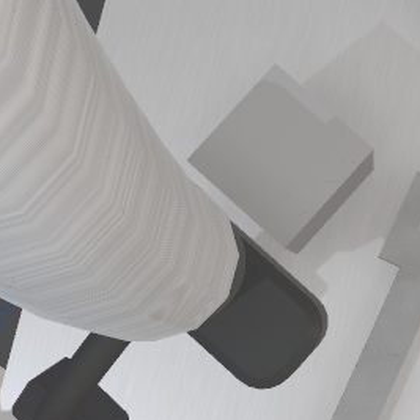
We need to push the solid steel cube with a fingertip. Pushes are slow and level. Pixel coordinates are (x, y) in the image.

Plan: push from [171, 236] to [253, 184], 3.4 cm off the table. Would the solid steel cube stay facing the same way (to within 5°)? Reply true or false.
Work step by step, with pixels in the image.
In the image, it goes mostly right.
The center of mass is at [287, 165].
The push's line passes through the center of mass.
Pushing right, through the center of mass, slides it with almost no turn.
Answer: true
